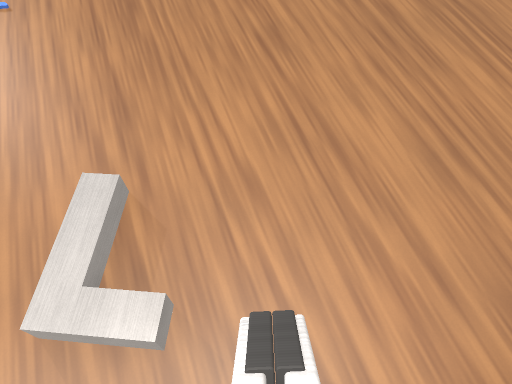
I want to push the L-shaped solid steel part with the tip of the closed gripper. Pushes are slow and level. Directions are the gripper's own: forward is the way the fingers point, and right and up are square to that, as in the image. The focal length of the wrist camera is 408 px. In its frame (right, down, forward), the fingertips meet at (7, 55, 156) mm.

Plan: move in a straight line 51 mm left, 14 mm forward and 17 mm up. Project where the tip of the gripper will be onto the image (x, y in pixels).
(146, 287)

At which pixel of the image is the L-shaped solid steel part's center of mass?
(94, 271)

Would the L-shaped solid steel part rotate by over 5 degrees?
No

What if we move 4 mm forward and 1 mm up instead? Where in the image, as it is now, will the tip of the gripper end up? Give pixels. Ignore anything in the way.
(271, 328)

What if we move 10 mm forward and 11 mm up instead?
(271, 298)

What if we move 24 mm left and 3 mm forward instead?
(210, 335)
